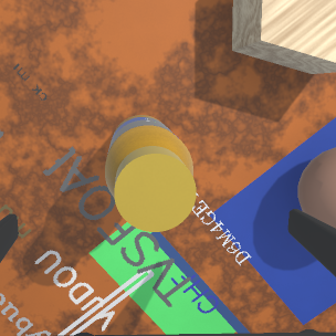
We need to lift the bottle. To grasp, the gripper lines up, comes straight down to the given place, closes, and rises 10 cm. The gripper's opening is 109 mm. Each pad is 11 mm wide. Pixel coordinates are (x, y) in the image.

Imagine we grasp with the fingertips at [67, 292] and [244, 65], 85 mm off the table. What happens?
It's held firmly, and lifts cleanly.
